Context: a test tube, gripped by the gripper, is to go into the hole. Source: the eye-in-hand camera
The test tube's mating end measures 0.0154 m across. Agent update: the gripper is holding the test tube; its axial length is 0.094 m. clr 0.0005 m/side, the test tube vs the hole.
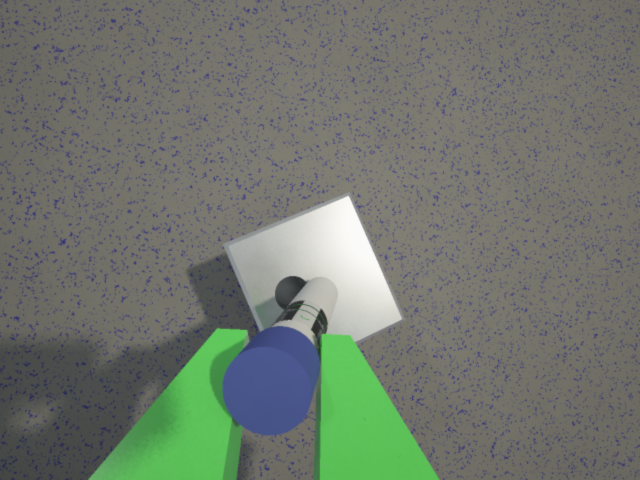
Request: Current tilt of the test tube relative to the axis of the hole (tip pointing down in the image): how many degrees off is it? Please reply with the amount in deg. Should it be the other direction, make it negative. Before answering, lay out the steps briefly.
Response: Tip at (320,293)
50 mm back along its center line: (302,326)
If it were straight, that would be at (343,301)
The difference has a component of 25.9 px down in the image
At about 3.2 px/mm, that's 25.9 / 3.2 = 8.1 mm
Its rear end leans asin(8.1 / 50) = 9° that way, so its tip points up in the image
=> -9
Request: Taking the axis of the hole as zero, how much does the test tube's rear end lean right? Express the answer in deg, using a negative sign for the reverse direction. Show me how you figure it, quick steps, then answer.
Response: Tip at (320,293)
50 mm back along its center line: (302,326)
If it were straight, that would be at (343,301)
The difference has a component of 40.2 px left
At about 3.13 px/mm, that's 40.2 / 3.13 = 12.8 mm
Its rear end leans asin(12.8 / 50) = 15° that way, so its tip points right
=> -15
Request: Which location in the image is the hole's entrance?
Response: (292,293)
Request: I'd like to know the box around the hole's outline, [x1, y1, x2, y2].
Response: [274, 275, 310, 311]
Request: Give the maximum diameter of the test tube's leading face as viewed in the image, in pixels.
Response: 31 px
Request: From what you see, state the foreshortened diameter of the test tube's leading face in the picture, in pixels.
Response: 30 px
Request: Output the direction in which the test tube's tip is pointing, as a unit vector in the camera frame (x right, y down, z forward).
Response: [0.12, -0.07, 0.99]
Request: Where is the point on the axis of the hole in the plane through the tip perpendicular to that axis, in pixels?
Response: (293,294)
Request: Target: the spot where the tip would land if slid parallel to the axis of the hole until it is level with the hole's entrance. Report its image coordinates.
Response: (318,292)
